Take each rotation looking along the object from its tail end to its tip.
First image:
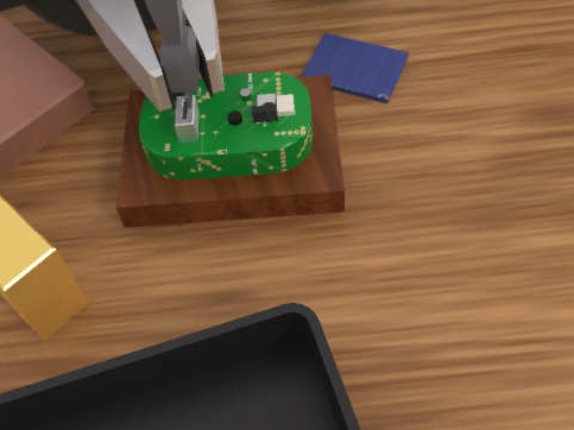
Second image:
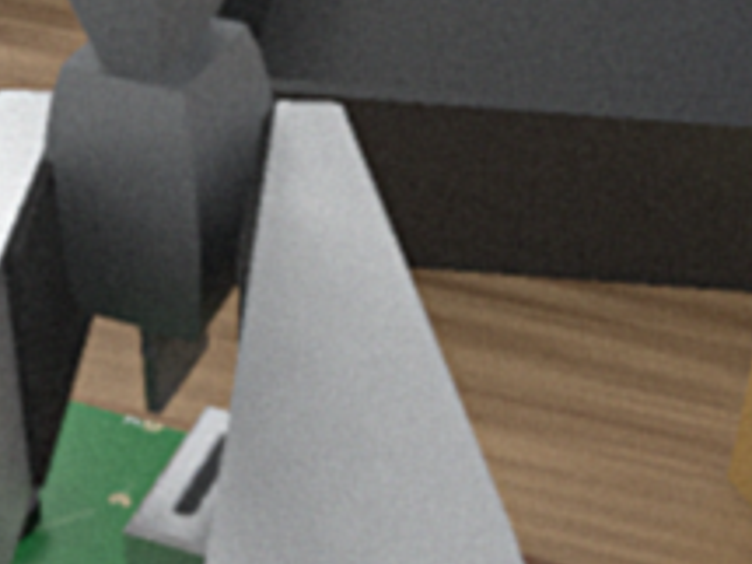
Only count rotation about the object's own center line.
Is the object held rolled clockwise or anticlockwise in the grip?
clockwise
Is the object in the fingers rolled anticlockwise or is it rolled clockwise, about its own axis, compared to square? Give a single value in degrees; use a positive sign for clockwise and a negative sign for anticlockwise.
19
